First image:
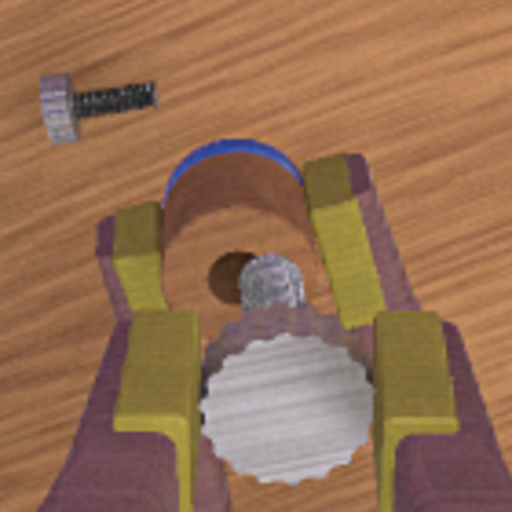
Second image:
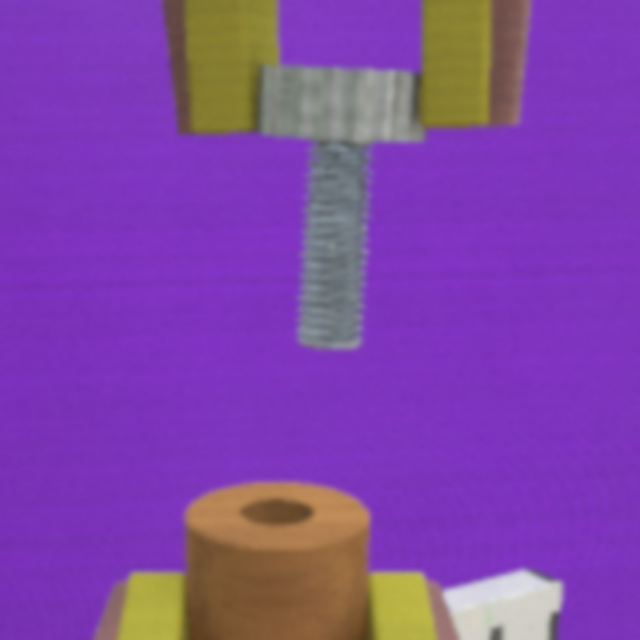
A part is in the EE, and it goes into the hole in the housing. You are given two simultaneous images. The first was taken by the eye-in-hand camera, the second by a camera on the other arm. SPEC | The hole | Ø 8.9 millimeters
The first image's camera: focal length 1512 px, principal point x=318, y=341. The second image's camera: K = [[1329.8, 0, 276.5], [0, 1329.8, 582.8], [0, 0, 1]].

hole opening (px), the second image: x=277, y=511
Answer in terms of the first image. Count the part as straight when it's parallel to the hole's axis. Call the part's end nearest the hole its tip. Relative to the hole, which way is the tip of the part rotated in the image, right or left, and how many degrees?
Left, 2 degrees
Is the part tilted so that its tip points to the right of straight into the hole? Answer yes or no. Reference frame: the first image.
no
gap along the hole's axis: 18 mm
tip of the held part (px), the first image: x=270, y=280
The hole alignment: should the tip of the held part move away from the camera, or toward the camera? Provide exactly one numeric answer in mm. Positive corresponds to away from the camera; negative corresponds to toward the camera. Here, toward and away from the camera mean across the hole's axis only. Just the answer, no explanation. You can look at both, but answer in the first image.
10
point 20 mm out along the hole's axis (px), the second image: x=277, y=345
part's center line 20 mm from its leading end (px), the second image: x=339, y=168
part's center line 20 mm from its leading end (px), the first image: x=281, y=361
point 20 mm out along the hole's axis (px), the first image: x=242, y=358
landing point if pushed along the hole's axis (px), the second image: x=326, y=486
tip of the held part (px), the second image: x=329, y=343
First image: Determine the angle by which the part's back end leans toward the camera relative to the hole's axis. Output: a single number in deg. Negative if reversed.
3
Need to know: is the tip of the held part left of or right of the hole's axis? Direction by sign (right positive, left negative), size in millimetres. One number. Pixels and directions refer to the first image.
4
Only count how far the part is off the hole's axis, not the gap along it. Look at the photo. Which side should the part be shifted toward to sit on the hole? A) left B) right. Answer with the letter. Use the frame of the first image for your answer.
A
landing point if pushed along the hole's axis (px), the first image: x=265, y=212
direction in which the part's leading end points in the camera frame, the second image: [-0.04, 0.93, 0.36]
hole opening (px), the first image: x=239, y=278
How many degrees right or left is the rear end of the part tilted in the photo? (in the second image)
2° right.
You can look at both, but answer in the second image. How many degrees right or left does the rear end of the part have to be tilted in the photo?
2° left.
